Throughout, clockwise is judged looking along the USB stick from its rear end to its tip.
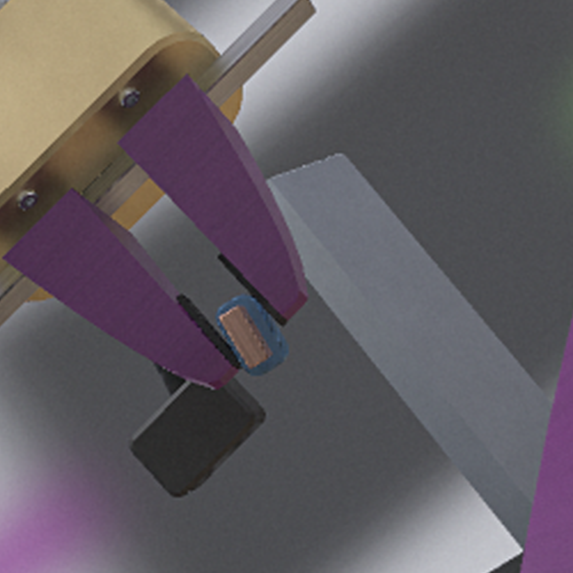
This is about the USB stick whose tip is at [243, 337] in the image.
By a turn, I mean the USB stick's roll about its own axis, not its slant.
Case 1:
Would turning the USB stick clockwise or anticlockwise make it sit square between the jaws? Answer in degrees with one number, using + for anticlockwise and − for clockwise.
-13

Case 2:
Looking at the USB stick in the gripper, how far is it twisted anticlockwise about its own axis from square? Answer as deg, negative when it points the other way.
13
